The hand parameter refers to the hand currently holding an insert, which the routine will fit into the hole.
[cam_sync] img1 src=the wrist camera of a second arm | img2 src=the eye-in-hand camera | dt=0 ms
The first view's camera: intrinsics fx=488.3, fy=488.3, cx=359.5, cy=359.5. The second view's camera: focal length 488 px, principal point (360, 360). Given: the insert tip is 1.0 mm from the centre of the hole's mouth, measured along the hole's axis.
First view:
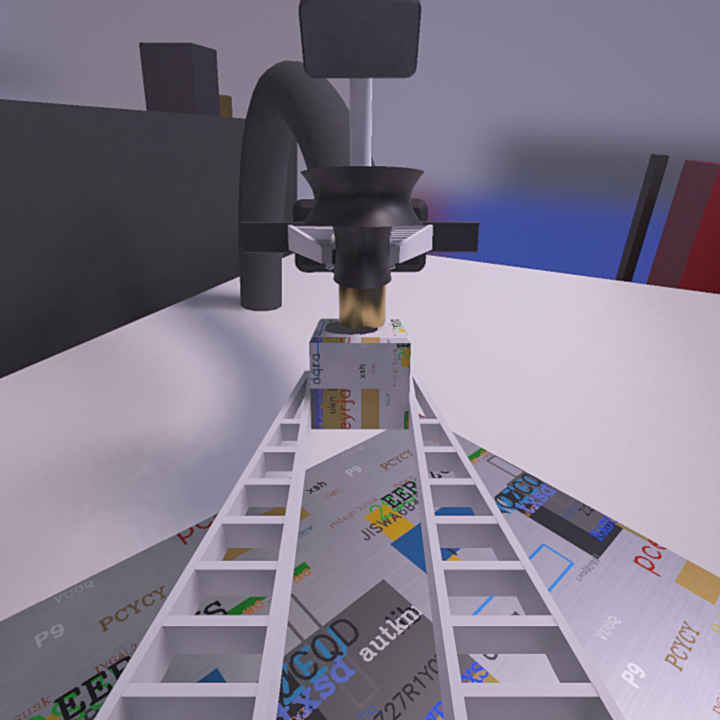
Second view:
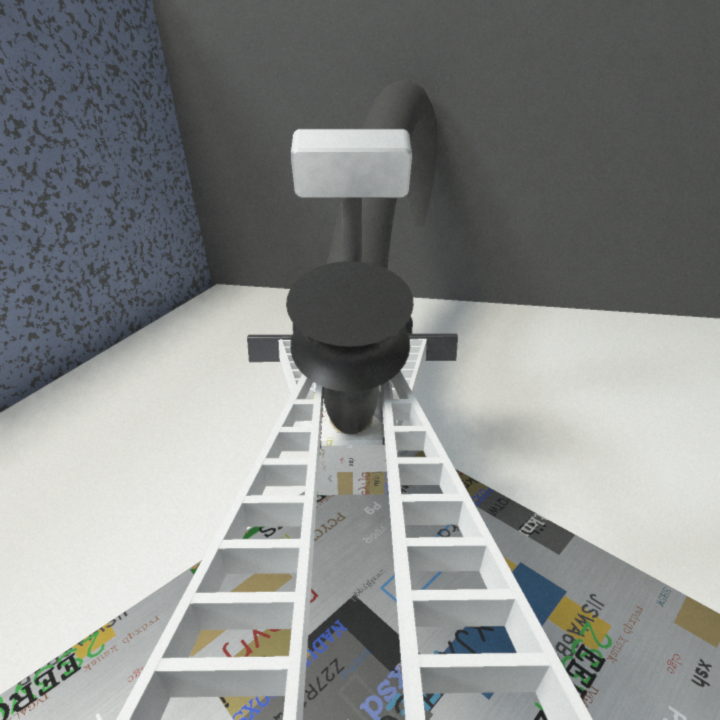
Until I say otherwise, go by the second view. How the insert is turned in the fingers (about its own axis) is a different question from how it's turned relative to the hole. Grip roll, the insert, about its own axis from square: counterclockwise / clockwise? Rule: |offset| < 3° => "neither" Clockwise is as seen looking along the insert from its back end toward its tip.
neither
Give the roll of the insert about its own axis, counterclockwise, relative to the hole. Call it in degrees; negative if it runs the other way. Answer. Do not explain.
0.0
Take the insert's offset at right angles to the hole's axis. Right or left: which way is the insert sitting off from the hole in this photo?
left
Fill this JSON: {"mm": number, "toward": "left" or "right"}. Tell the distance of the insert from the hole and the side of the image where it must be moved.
{"mm": 3.6, "toward": "right"}
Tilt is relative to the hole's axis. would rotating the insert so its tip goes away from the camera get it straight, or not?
yes
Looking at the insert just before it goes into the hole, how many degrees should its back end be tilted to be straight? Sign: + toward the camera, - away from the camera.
+2.0°
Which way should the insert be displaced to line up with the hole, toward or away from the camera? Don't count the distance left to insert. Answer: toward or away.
away
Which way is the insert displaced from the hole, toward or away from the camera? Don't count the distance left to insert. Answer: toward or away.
toward
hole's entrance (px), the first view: (351, 327)
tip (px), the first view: (362, 321)
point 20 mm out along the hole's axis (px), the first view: (351, 265)
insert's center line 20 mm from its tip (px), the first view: (362, 261)
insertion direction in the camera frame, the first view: [0.00, 0.97, 0.26]
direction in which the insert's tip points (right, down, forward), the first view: [0.00, 0.96, 0.29]
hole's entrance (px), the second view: (360, 406)
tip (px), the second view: (350, 413)
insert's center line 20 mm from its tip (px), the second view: (350, 369)
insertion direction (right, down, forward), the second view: [0.00, 0.78, 0.62]
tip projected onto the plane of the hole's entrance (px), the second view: (350, 415)
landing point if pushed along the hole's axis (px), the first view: (362, 324)
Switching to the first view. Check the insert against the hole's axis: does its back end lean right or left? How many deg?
0.2° left
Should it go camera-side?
Yes.
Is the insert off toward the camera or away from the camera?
away from the camera
